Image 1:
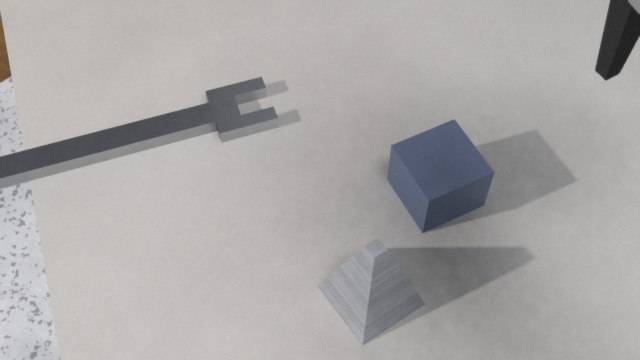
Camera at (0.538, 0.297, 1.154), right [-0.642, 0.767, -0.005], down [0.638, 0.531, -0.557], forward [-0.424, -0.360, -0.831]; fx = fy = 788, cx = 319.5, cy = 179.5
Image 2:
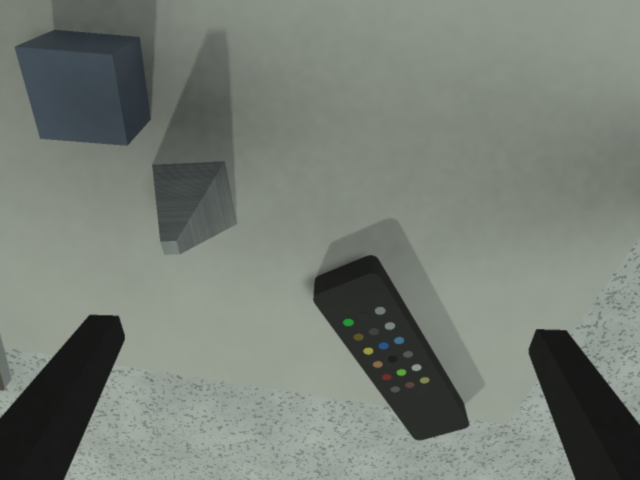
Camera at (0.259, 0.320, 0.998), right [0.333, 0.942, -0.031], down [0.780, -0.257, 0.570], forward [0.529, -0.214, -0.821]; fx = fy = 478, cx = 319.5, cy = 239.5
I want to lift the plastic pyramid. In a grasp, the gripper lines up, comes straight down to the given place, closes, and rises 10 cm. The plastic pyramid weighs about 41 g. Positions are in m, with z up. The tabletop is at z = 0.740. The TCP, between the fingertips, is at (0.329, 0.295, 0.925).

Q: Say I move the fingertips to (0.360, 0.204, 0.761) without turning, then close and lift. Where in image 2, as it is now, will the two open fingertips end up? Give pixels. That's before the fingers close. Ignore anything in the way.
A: (124, 192) and (277, 197)

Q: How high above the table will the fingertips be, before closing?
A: 0.021 m

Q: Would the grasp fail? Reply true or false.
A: false

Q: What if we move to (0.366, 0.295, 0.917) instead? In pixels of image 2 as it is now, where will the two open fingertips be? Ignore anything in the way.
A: (208, 398) and (535, 410)

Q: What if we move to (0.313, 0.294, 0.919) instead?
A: (90, 252) and (511, 264)

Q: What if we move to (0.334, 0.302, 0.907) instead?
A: (186, 281) and (540, 292)

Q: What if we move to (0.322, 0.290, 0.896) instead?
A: (133, 233) and (471, 243)

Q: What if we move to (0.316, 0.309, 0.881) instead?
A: (203, 166) and (529, 175)

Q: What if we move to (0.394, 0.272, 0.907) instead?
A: (192, 437) and (461, 447)

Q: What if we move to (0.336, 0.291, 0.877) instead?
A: (182, 234) and (469, 242)

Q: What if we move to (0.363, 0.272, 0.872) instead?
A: (177, 297) and (425, 305)
